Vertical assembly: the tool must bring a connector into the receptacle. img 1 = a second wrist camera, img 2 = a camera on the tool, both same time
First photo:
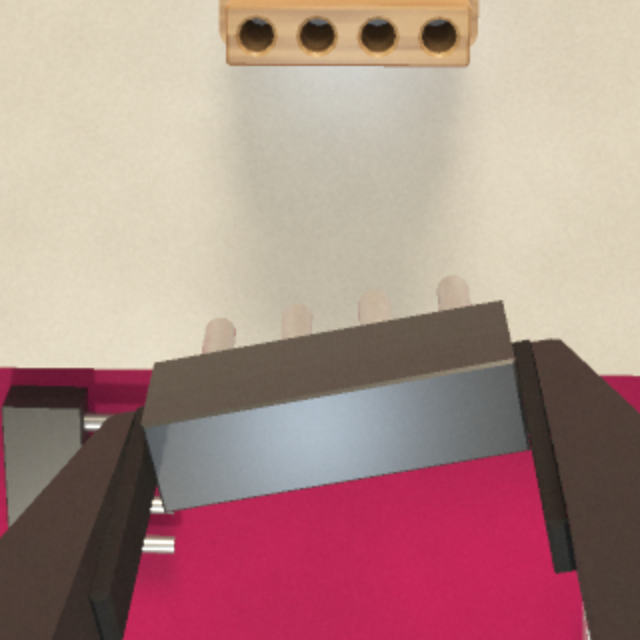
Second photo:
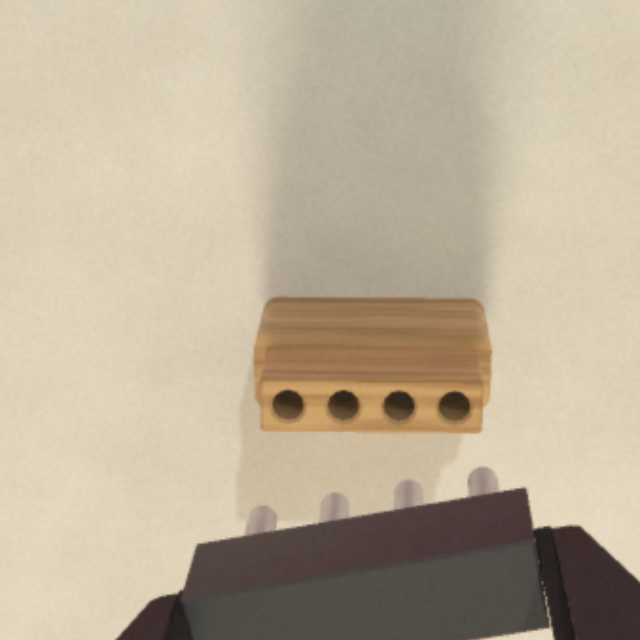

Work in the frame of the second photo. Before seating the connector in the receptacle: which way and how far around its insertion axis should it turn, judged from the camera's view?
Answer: clockwise 12°
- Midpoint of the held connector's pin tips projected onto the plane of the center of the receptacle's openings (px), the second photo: (376, 329)
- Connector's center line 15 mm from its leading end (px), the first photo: (335, 372)
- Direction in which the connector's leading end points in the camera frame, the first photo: [0.03, -0.41, 0.91]
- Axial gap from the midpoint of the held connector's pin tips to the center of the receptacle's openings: 65.7 mm
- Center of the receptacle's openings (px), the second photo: (371, 406)
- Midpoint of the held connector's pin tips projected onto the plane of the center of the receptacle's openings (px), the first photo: (341, 120)
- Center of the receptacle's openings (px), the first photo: (347, 36)
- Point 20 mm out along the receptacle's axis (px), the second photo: (369, 454)
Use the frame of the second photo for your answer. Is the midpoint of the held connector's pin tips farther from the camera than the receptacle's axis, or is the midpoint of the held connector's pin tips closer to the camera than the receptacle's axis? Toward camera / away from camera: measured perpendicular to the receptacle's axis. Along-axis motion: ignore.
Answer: Closer
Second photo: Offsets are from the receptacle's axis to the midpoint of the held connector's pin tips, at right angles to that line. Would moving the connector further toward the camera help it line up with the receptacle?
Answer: No
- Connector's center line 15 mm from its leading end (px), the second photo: (368, 555)
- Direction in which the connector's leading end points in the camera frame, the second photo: [0.06, -0.38, 0.92]
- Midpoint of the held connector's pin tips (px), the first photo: (335, 310)
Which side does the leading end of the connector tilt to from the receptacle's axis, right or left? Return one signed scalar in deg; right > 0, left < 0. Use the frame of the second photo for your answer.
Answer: 1
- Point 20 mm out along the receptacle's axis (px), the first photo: (346, 78)
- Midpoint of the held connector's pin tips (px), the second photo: (371, 499)
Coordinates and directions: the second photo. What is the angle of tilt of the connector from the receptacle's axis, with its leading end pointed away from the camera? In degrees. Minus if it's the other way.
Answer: 0
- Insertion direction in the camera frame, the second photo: [0.04, -0.38, 0.92]
